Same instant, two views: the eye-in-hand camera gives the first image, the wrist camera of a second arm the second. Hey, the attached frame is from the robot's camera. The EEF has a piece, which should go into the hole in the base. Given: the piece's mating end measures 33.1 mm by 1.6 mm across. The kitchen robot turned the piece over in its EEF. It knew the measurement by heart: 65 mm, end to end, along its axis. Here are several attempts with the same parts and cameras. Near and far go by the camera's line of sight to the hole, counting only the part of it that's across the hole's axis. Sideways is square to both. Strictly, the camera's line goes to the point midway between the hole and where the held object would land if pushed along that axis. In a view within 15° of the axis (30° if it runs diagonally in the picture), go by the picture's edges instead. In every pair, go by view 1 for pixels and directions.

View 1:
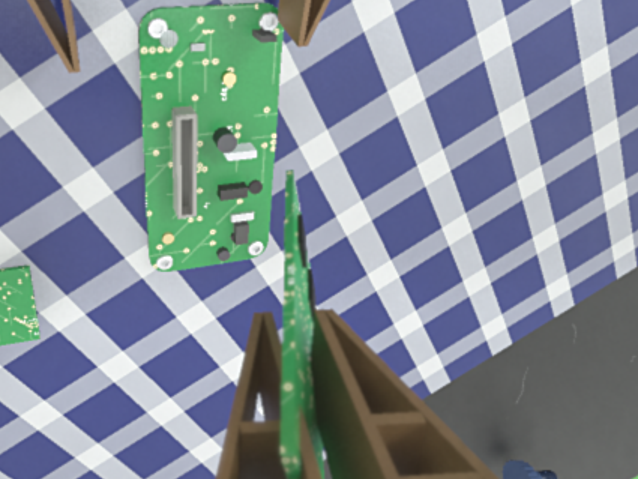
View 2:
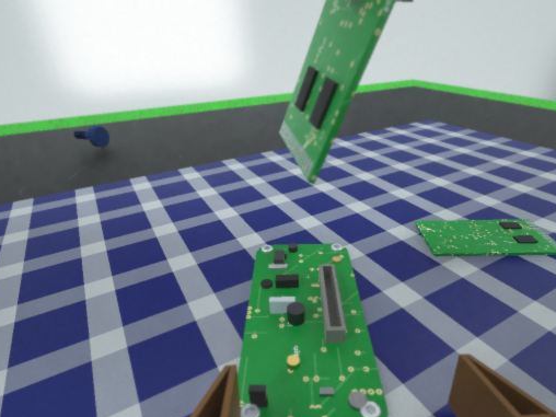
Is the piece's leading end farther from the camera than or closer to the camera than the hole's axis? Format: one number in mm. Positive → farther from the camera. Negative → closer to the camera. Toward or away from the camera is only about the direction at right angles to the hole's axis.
-4.6
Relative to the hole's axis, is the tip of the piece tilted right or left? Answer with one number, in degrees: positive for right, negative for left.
20.7
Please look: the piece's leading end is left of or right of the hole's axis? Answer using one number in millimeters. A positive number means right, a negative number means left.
17.6
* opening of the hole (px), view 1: [187, 169]

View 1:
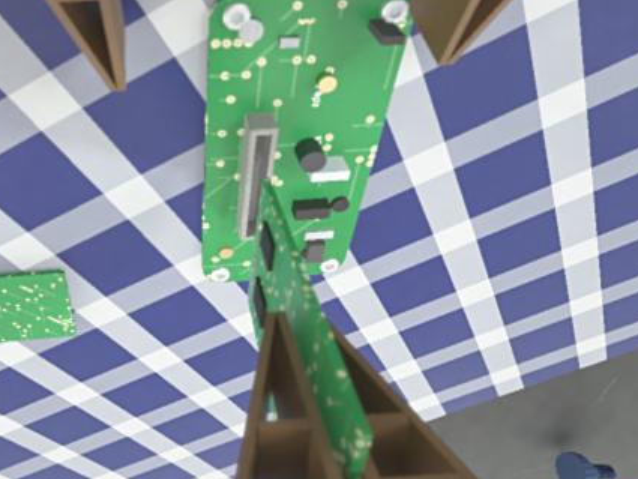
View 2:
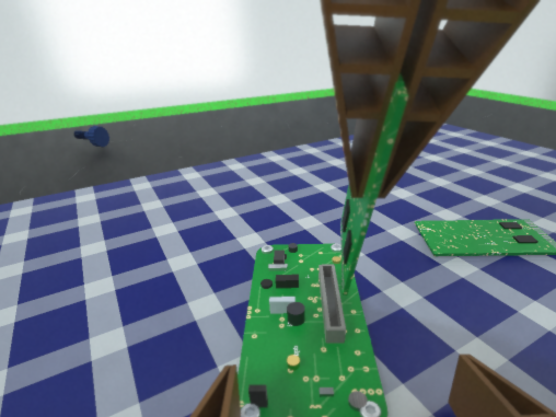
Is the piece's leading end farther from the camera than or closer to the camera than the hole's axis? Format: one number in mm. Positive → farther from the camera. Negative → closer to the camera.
-1.3
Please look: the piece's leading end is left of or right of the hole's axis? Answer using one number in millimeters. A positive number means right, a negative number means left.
-3.4
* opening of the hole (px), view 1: [258, 189]

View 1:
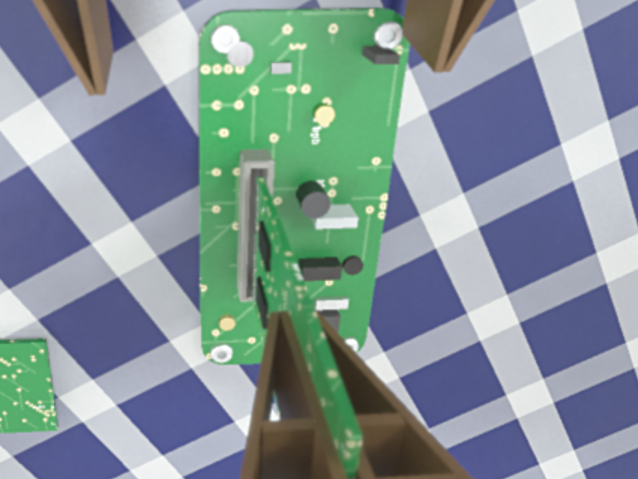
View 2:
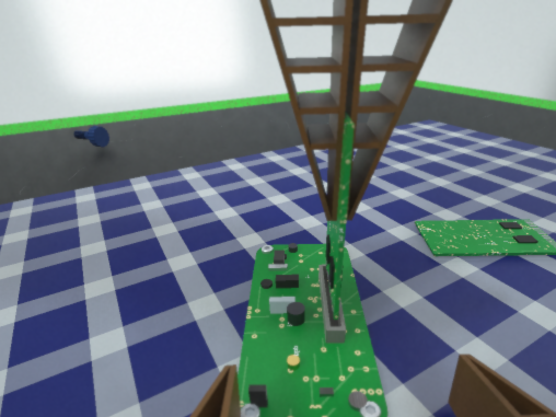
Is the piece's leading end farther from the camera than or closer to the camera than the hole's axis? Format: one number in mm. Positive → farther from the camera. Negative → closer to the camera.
0.0
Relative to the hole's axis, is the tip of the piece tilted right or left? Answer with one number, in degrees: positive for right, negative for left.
0.0
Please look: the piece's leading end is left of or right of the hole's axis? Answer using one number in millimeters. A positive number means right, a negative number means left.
0.0
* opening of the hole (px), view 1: [256, 236]

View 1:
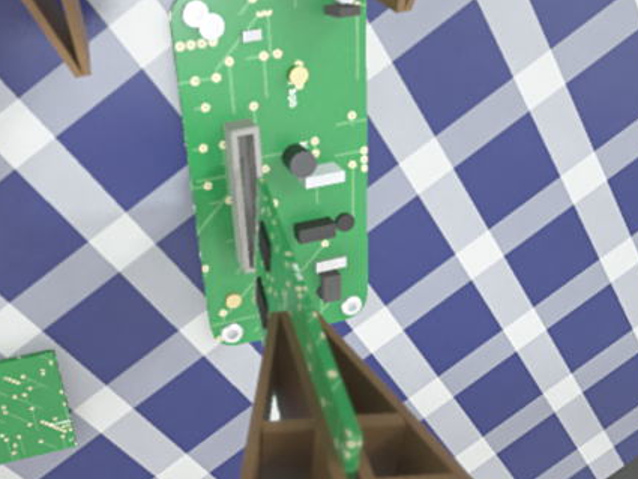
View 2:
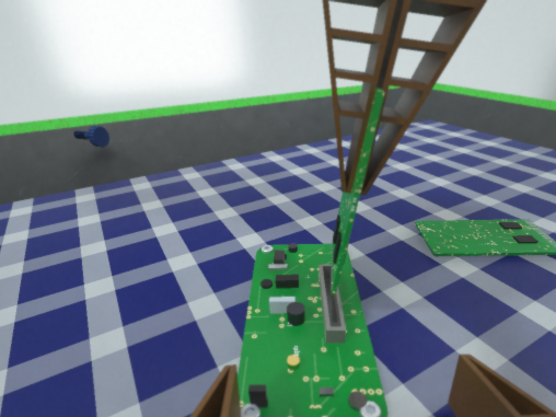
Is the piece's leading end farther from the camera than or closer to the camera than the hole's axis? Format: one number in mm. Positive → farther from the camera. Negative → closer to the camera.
5.1
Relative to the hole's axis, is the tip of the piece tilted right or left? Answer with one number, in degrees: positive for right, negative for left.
8.5
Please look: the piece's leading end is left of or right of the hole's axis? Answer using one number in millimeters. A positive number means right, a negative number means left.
-3.4
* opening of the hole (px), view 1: [251, 204]

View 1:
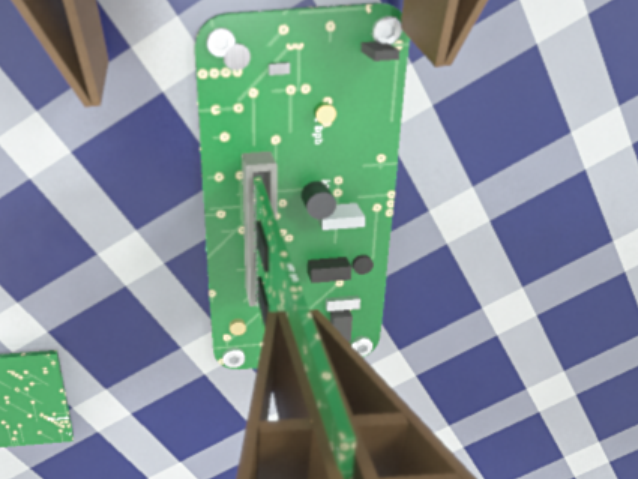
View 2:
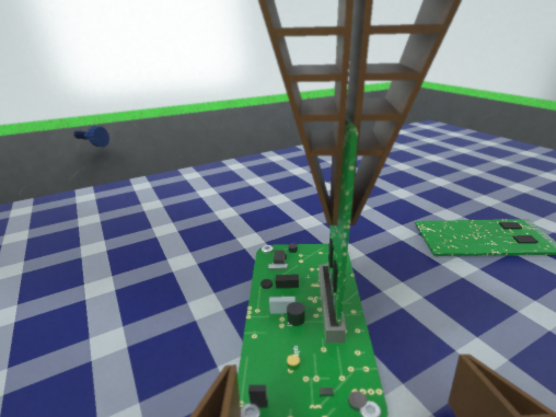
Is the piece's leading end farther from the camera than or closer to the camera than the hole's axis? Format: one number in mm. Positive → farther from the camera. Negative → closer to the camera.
-0.4
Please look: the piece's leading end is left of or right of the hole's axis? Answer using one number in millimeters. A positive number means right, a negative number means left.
-1.1
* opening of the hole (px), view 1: [262, 240]

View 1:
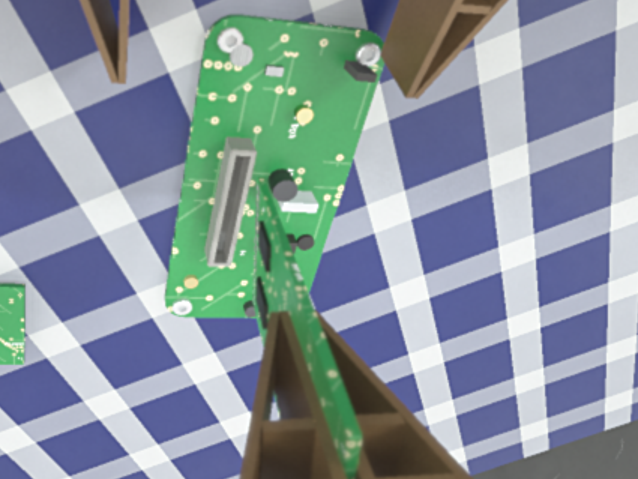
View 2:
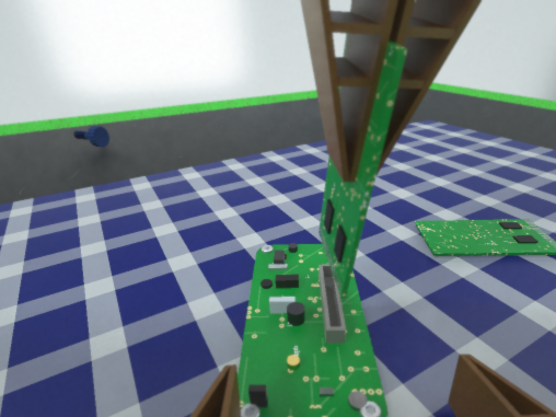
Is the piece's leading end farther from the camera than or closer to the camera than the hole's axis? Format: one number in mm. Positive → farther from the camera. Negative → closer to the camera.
-5.3
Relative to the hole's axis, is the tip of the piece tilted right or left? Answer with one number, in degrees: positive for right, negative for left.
1.8
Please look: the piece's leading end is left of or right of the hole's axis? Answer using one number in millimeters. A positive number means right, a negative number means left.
4.2
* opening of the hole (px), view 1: [231, 212]
